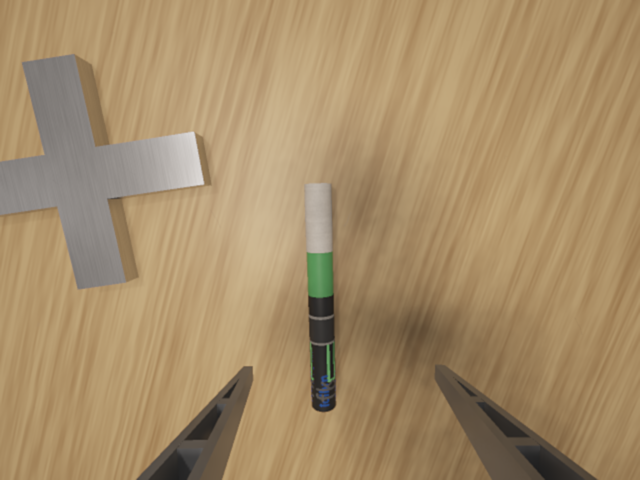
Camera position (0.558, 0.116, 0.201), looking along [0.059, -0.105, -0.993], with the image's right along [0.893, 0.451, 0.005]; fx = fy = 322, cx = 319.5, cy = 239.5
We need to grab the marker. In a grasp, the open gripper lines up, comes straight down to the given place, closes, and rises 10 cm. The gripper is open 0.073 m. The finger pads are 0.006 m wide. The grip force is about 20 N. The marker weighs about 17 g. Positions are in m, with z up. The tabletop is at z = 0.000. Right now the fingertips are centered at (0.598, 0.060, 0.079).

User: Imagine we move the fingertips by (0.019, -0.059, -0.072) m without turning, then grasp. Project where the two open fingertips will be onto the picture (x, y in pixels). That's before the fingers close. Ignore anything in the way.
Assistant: (263, 402) and (376, 401)

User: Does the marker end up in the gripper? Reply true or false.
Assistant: true
